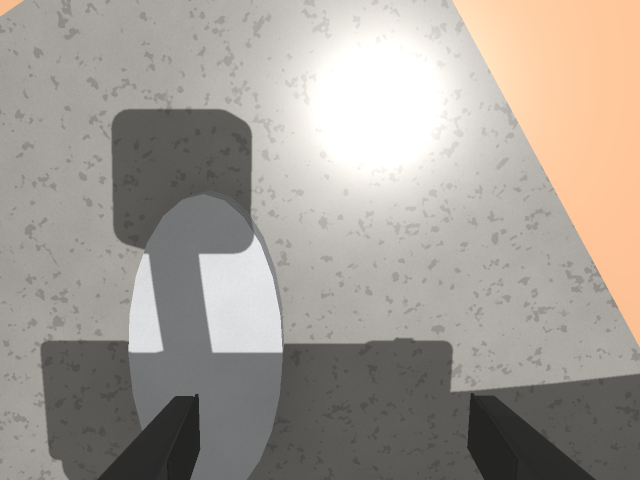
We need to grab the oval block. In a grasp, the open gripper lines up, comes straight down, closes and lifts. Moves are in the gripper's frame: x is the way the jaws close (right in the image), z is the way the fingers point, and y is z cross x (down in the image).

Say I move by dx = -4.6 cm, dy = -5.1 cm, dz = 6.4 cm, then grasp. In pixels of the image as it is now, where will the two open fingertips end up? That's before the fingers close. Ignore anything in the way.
(104, 209) and (306, 211)

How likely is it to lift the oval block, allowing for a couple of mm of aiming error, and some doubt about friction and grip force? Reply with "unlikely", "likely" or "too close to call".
too close to call
